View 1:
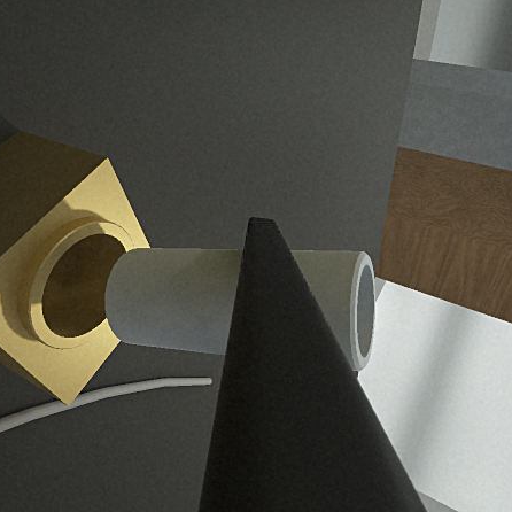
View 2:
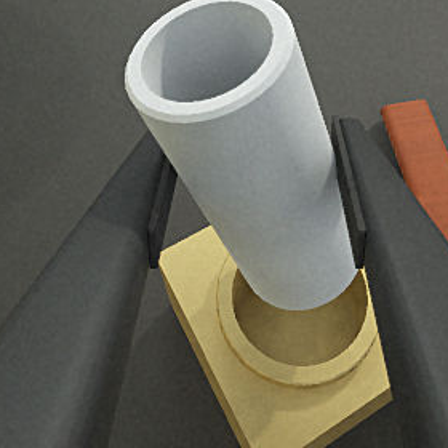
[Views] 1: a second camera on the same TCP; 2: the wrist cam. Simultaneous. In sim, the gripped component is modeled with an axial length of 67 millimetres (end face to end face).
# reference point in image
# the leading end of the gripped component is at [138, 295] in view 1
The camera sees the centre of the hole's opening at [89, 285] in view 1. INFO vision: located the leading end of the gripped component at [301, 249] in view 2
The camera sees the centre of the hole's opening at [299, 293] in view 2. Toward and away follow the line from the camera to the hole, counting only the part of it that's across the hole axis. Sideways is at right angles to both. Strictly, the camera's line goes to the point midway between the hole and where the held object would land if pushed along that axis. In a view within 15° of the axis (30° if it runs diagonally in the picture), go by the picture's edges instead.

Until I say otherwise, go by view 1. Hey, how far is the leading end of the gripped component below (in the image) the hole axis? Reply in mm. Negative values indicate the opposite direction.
-3
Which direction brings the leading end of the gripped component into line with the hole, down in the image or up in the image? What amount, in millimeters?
down, 3 mm
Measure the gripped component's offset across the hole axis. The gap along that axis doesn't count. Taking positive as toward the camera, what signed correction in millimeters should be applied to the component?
+4 mm
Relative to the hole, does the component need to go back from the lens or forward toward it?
Forward toward the lens, 4 mm.
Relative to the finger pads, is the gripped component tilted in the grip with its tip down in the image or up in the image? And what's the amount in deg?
down, 16°
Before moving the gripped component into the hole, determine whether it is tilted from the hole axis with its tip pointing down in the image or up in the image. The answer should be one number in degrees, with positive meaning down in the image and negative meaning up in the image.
16
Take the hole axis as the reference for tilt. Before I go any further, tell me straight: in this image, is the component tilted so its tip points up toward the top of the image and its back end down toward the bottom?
No
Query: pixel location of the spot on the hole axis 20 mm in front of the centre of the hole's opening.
[140, 309]
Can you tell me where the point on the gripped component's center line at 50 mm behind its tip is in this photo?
[298, 306]
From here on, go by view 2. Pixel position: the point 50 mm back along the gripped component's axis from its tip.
[237, 115]
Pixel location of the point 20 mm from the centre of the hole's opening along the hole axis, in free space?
[304, 262]
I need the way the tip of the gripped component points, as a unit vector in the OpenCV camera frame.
[0.27, 0.67, 0.69]
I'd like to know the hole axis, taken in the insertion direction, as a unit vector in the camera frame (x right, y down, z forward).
[-0.01, 0.61, 0.79]
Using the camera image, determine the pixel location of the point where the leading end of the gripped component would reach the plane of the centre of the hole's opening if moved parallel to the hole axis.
[297, 272]
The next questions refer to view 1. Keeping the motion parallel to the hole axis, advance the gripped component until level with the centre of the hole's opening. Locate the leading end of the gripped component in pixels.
[102, 279]
